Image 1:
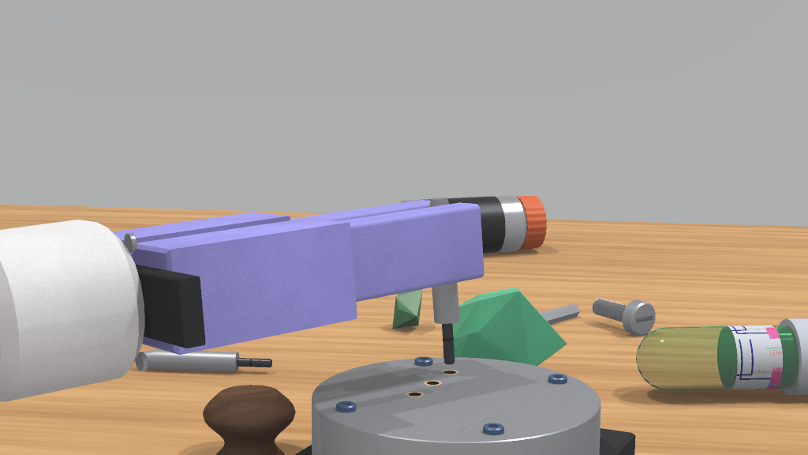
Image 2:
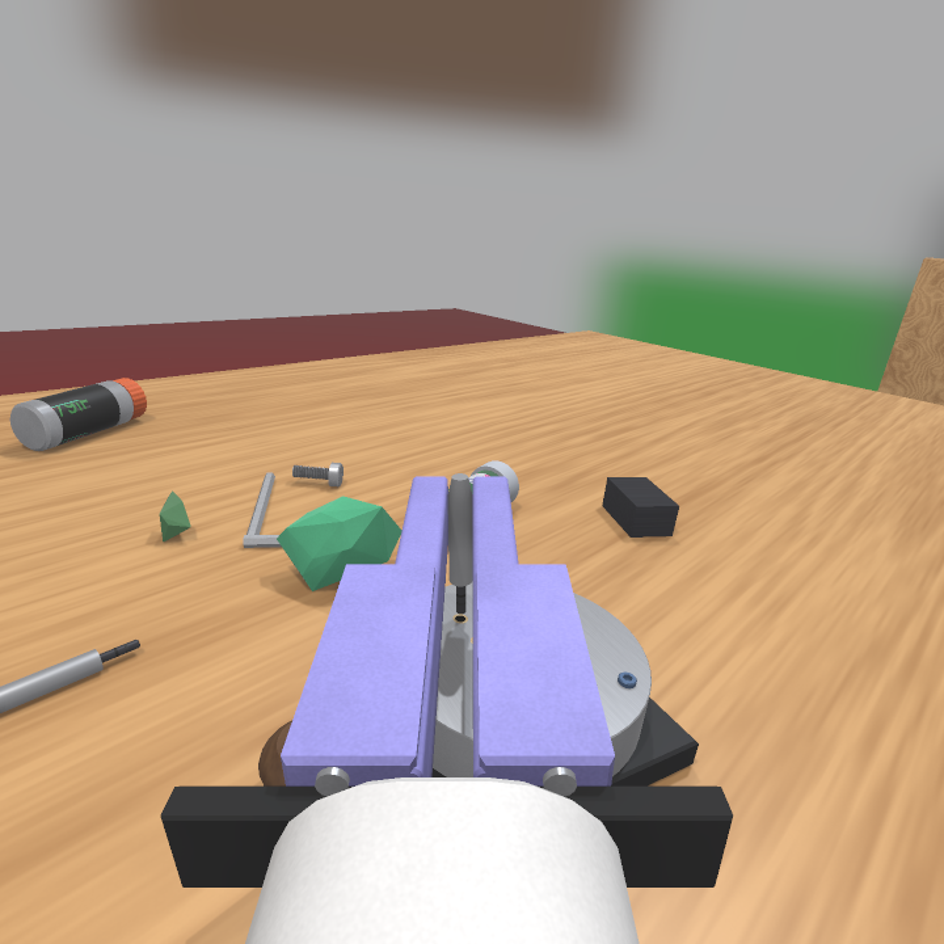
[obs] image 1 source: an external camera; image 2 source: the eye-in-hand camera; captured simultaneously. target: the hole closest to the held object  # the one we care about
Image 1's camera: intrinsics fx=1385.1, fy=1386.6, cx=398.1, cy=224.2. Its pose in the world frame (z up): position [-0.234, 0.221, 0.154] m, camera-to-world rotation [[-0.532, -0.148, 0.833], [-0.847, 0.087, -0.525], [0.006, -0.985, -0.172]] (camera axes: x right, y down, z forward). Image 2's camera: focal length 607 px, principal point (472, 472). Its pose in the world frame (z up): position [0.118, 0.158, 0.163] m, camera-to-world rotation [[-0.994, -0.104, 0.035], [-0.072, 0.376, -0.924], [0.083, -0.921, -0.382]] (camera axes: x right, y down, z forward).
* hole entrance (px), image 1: (449, 372)
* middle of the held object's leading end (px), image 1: (449, 363)
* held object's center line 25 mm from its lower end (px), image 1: (444, 287)
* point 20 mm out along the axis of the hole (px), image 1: (450, 312)
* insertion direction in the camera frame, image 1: [-0.01, 0.99, 0.17]
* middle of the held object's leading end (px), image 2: (461, 612)
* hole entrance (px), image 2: (460, 618)
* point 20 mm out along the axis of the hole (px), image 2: (464, 571)
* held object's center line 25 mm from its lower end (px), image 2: (460, 552)
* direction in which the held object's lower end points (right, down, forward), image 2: [0.00, 0.91, 0.41]
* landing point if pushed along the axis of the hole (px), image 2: (460, 619)
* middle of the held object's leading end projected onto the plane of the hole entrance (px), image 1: (449, 372)
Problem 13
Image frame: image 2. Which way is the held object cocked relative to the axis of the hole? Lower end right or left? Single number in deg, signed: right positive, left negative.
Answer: 5
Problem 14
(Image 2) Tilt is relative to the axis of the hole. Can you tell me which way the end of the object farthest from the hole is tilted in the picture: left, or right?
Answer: Left
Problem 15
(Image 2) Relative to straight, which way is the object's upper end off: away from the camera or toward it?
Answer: Its upper end is off toward the camera.
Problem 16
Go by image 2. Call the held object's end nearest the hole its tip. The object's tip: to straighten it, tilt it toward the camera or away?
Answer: Toward, by 2°.
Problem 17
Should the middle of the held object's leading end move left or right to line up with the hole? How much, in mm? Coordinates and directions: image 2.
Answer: 0 mm
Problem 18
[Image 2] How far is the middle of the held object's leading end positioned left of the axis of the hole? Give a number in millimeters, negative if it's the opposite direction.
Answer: 0
